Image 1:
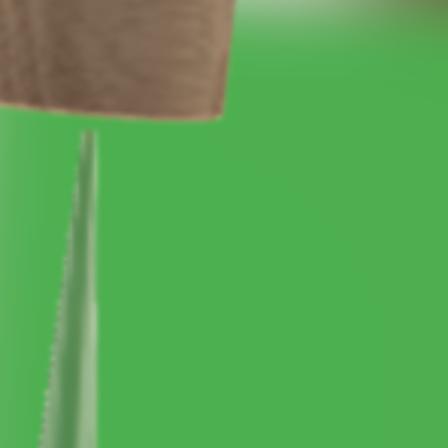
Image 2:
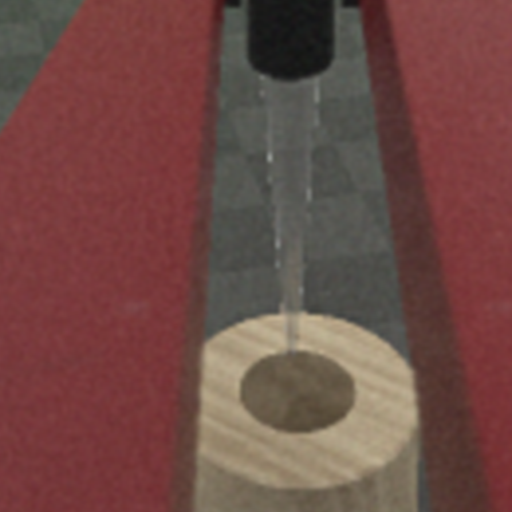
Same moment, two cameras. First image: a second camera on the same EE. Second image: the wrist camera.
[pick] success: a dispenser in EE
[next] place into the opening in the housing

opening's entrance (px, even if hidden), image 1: (85, 104)
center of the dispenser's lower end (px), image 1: (89, 130)
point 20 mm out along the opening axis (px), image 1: (68, 315)
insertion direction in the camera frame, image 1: [0.09, -0.96, -0.28]
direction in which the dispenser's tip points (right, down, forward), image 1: [0.08, -0.99, -0.15]
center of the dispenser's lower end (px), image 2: (291, 351)
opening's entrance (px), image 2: (297, 390)
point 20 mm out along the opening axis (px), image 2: (298, 215)
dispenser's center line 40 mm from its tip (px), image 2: (290, 21)
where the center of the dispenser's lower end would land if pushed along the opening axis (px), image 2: (291, 372)
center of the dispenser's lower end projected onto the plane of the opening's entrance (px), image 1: (91, 102)

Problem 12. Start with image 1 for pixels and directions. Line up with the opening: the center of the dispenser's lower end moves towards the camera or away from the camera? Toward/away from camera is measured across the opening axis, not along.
towards

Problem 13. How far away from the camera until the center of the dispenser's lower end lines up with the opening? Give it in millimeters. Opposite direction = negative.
-2.6

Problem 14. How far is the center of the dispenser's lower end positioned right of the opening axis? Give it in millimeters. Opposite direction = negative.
0.6

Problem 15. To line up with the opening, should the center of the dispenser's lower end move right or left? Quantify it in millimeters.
left, 0.6 mm

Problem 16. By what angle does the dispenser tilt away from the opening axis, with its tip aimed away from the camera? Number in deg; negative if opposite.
7.5

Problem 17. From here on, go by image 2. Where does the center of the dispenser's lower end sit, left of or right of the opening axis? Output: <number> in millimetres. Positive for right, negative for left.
-0.6

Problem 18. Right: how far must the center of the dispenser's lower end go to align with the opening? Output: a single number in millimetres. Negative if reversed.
0.6

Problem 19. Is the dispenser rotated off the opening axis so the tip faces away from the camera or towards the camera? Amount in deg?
away, 7.5°

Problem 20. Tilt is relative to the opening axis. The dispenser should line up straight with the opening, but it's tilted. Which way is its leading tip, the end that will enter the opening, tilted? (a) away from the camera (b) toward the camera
a

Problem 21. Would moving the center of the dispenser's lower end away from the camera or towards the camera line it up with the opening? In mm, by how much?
towards, 2.6 mm
